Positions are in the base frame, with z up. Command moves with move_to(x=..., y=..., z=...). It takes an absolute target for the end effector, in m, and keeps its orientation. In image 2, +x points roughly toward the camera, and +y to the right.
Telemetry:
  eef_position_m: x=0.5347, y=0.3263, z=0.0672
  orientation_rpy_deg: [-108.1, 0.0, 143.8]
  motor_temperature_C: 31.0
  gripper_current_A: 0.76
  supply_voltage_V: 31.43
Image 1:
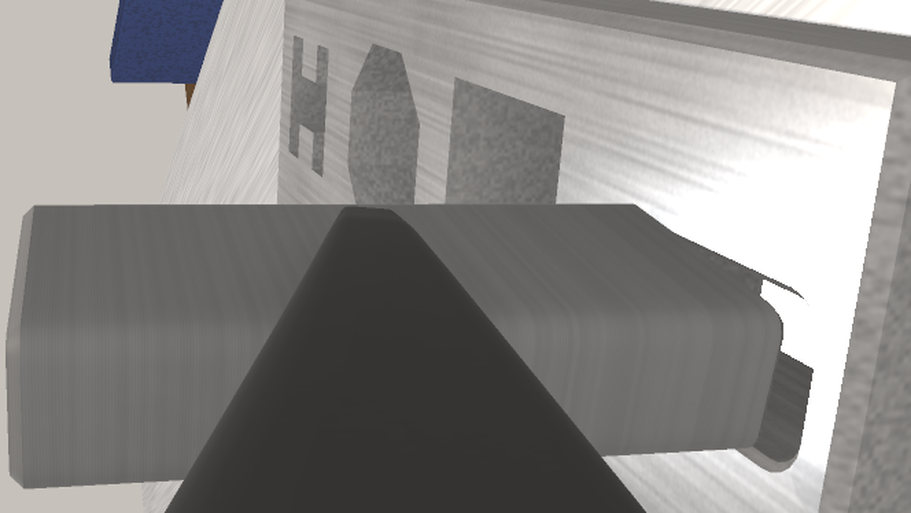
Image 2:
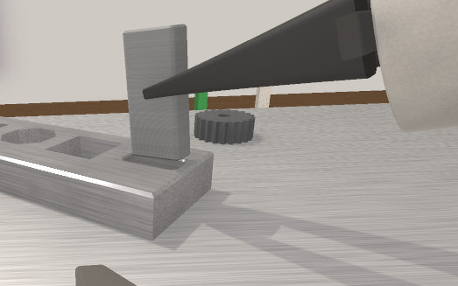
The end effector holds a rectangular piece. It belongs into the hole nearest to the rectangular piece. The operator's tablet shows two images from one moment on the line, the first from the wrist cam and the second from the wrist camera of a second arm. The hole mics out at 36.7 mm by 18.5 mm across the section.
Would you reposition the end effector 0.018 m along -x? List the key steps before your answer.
Now at x=0.5347, y=0.3263, z=0.0672
Move by x=-0.0180, y=0.0000, z=0.0000
x: 0.5347 - 0.0180 = 0.5167
y: 0.3263 + 0.0000 = 0.3263
z: 0.0672 + 0.0000 = 0.0672
Answer: move_to(x=0.5167, y=0.3263, z=0.0672)
